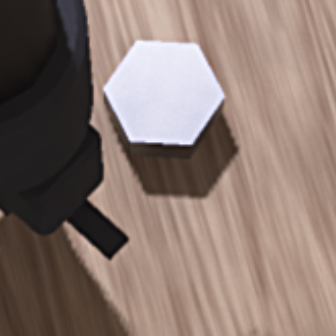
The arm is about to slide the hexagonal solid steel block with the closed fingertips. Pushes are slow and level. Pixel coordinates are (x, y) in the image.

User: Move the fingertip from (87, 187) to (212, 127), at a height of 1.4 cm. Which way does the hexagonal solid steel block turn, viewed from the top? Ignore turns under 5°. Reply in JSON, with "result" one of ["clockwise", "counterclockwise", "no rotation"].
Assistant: {"result": "counterclockwise"}
